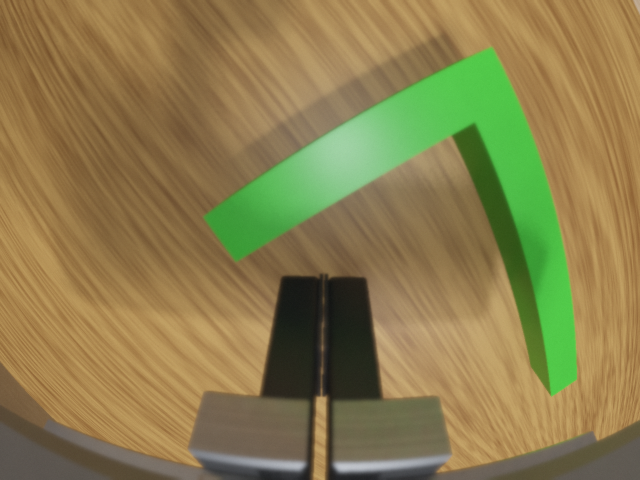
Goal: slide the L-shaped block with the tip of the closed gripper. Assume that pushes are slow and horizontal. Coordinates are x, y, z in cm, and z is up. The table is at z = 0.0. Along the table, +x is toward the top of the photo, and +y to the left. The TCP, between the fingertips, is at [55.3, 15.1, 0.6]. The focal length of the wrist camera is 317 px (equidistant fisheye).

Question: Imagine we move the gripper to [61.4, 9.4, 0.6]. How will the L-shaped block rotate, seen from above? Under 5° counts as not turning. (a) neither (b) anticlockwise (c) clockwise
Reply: c

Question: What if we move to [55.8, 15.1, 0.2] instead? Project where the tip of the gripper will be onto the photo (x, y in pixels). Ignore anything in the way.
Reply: [323, 282]
